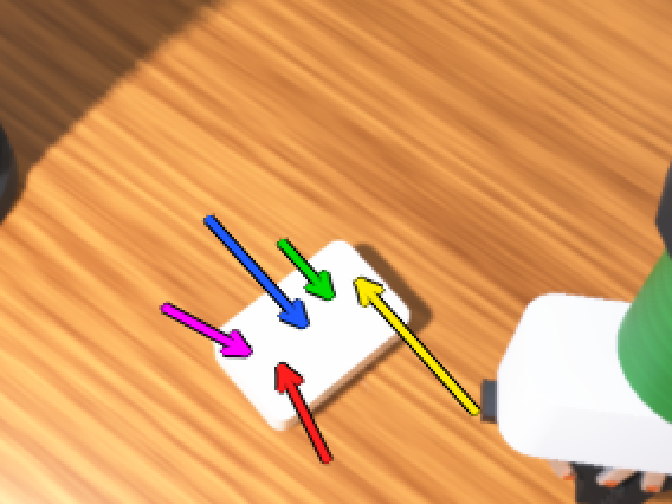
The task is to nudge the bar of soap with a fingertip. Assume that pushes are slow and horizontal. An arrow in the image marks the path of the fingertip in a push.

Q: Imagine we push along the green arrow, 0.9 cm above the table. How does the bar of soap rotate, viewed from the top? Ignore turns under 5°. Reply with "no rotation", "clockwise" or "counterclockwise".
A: clockwise
